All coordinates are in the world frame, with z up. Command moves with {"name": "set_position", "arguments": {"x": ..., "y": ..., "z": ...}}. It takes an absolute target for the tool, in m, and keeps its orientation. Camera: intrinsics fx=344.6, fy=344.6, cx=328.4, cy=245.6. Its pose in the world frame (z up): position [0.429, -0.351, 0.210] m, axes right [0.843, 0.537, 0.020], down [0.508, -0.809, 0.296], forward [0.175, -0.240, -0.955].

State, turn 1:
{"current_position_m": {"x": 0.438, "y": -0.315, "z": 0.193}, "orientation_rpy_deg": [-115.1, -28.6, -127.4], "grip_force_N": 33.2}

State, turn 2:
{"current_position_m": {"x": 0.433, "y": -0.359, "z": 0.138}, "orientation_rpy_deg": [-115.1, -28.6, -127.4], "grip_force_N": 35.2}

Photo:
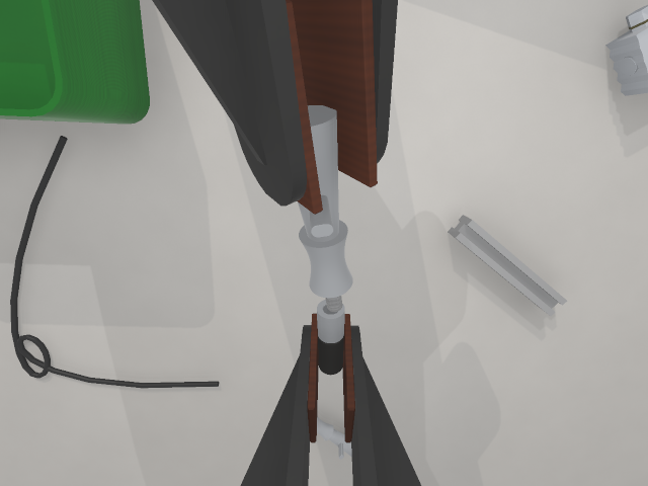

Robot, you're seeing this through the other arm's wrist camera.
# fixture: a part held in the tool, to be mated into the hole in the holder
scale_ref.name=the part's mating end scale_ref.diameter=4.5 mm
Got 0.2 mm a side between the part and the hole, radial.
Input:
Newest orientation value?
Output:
[-115.1, -28.6, -127.4]
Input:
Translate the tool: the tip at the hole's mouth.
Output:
{"name": "set_position", "arguments": {"x": 0.435, "y": -0.363, "z": 0.131}}
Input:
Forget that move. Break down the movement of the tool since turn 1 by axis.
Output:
{"x": -0.005, "y": -0.044, "z": -0.055}
